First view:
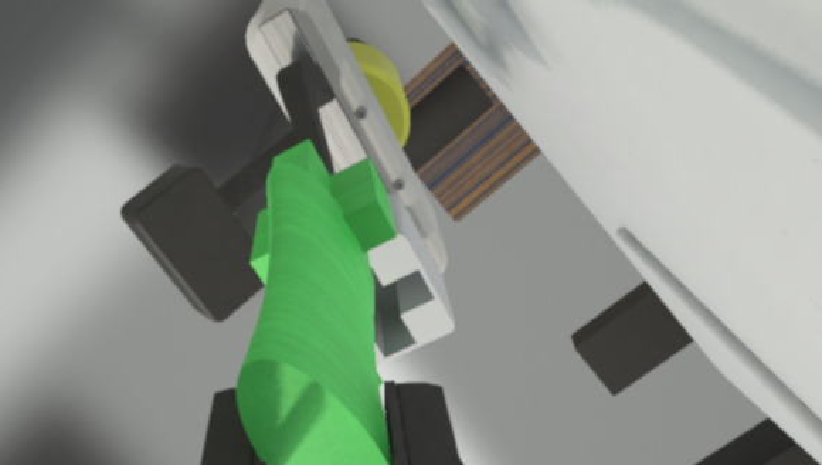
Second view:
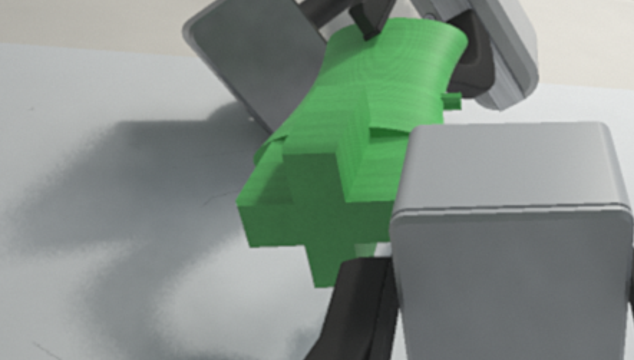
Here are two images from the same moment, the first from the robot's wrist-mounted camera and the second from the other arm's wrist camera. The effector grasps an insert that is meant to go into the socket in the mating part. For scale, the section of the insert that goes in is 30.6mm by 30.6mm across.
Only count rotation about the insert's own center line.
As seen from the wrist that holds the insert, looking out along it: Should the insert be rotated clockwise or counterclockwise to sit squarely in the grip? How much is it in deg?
27° clockwise

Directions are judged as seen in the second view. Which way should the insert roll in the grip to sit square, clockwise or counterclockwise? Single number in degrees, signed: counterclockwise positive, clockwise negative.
27

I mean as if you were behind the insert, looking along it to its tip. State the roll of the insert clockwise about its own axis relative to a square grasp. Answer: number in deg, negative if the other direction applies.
-27
